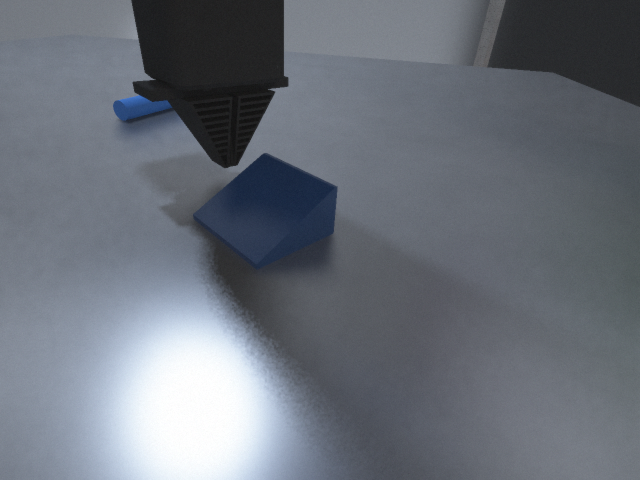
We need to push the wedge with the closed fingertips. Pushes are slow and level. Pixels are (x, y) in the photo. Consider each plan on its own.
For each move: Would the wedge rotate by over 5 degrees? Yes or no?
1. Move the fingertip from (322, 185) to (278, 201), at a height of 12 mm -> No
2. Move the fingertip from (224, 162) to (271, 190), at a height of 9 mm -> Yes
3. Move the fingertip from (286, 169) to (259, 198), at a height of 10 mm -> Yes
